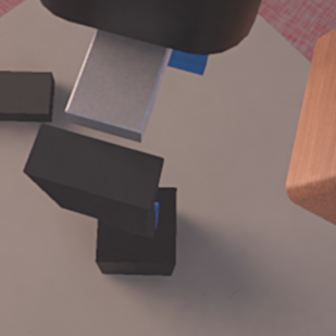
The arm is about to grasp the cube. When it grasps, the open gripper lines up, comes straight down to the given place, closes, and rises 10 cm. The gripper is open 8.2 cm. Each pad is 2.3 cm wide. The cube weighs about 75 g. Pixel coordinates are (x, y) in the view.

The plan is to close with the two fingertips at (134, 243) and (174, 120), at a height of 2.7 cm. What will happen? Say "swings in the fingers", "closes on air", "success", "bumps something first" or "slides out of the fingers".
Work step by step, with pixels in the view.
Way in: a finger hits the cube at (153, 245).
Answer: bumps something first
